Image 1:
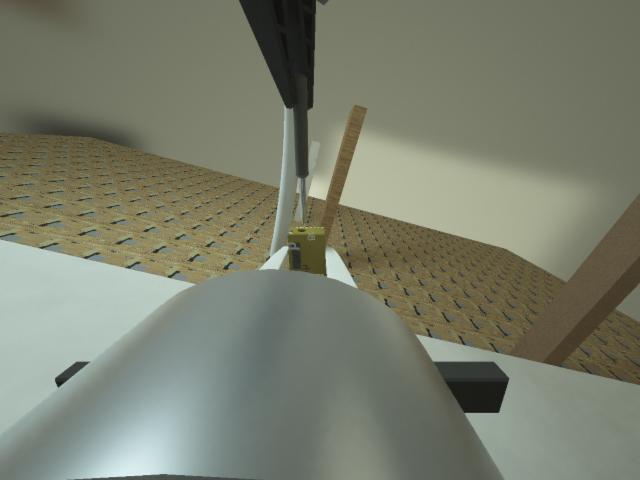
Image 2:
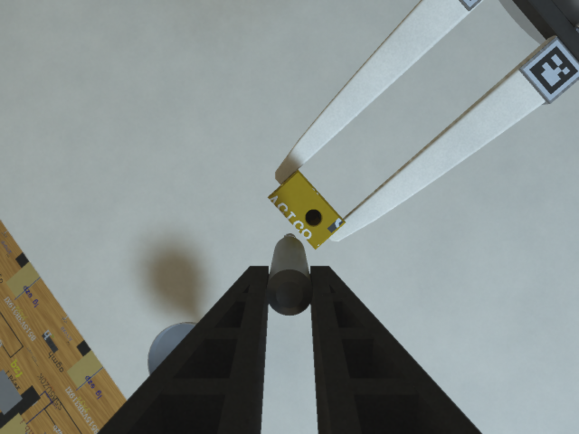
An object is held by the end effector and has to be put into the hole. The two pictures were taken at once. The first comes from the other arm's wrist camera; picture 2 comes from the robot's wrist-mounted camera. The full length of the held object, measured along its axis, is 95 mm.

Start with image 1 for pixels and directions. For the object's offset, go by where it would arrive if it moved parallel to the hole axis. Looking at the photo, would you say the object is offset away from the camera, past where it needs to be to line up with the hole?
Yes
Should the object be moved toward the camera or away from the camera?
toward the camera
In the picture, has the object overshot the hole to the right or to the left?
It has overshot to the right.
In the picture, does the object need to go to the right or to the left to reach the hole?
It needs to go to the left.
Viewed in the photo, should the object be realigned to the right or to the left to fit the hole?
Left
